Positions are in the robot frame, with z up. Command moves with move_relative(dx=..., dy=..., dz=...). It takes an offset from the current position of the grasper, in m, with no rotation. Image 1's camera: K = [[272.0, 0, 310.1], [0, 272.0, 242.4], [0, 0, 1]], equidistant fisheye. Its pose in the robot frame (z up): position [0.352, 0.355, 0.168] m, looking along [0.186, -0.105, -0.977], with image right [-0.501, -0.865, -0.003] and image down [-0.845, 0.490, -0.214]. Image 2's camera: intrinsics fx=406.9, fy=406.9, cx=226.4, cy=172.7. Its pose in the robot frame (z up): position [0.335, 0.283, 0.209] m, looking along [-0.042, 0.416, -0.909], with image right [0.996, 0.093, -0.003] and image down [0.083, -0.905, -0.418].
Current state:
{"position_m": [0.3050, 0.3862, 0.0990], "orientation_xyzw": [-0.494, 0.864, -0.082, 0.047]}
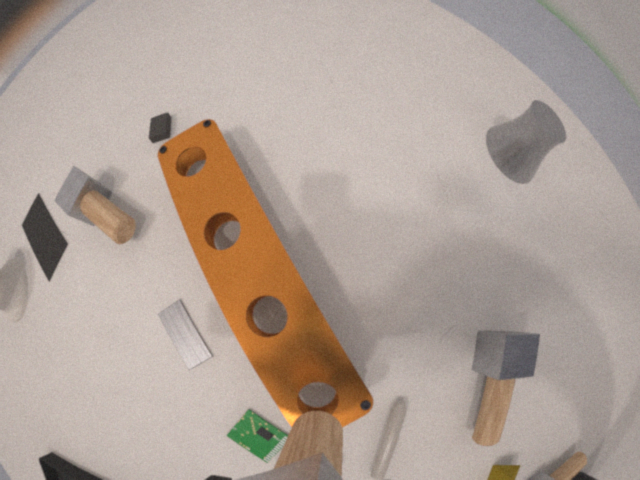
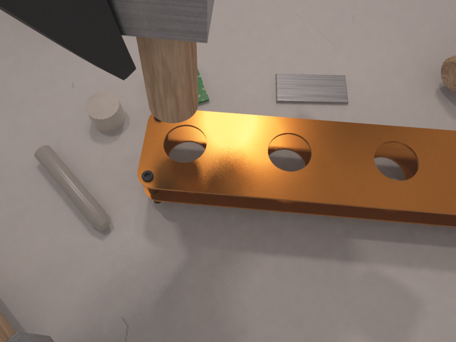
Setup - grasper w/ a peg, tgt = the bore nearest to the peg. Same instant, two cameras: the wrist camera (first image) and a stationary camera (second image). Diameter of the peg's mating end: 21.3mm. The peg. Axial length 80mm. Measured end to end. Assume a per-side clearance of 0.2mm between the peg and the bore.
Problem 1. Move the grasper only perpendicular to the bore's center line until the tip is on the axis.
move_relative(dx=0.0023, dy=-0.0021, dz=0.0000)
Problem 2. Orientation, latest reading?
[-0.494, 0.864, -0.082, 0.047]
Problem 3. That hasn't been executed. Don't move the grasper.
move_relative(dx=0.0000, dy=0.0000, dz=0.0000)
